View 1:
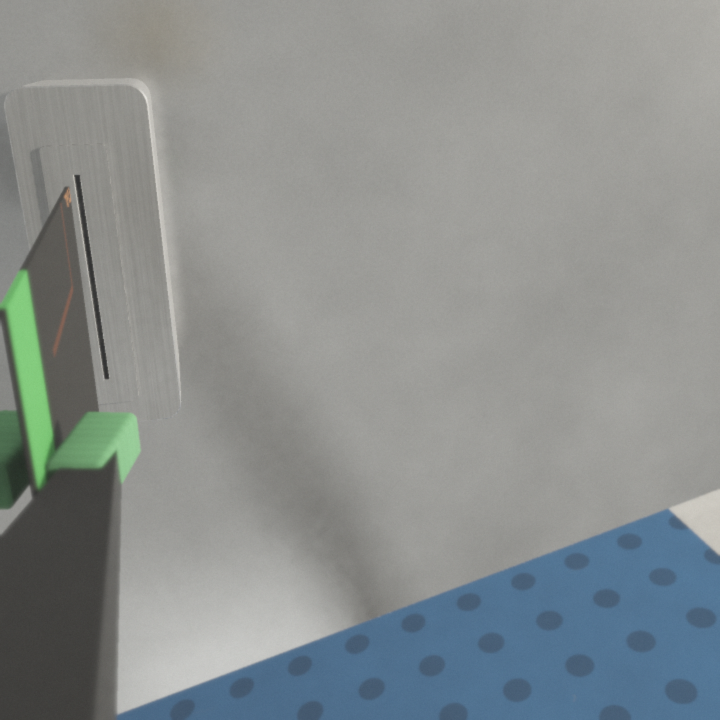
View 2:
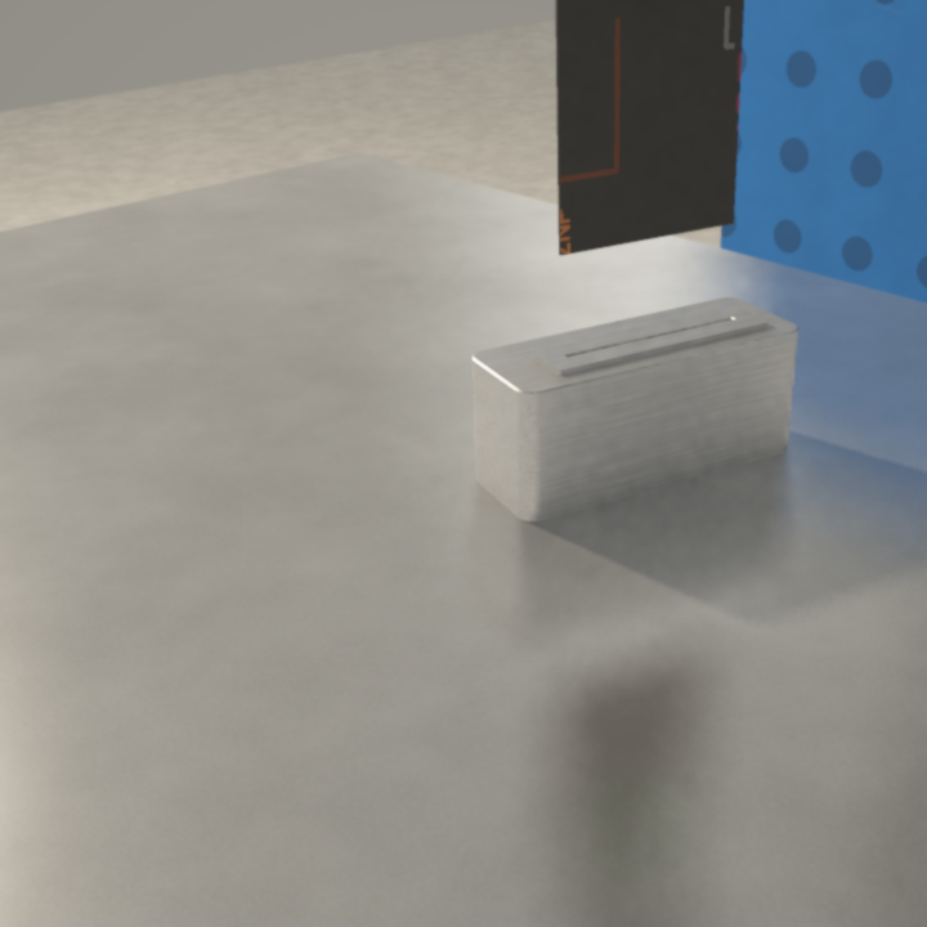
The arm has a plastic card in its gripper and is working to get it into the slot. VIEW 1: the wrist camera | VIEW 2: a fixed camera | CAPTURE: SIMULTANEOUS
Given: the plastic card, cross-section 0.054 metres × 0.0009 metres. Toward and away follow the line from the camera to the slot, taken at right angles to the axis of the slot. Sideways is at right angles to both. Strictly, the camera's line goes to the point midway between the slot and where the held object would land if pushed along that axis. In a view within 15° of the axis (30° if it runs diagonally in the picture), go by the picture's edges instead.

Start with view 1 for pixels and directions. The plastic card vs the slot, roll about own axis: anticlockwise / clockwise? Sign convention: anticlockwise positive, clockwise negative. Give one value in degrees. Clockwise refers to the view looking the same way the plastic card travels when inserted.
-1
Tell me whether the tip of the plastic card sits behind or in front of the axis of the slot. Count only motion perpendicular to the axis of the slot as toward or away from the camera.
in front
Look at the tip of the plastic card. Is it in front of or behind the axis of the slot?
in front
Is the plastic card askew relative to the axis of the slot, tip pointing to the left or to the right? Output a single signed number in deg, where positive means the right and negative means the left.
-1
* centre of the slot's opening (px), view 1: (92, 282)
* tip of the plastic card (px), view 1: (83, 308)
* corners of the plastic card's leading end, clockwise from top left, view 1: (65, 193), (70, 193), (99, 411), (95, 411)
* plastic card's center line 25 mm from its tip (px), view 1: (74, 346)
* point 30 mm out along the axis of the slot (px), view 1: (81, 319)
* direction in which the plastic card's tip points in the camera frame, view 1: [-0.25, -0.36, 0.90]
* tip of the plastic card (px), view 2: (648, 239)
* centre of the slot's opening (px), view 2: (652, 336)
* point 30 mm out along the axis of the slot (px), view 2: (655, 229)
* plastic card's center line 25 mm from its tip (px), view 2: (650, 143)
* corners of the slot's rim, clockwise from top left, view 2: (568, 354), (728, 318), (731, 319), (571, 356)
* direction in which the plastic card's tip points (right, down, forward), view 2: [0.04, 0.90, 0.43]
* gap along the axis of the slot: 2.8 cm
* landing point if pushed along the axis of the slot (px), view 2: (645, 337)
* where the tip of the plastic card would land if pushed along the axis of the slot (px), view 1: (93, 275)
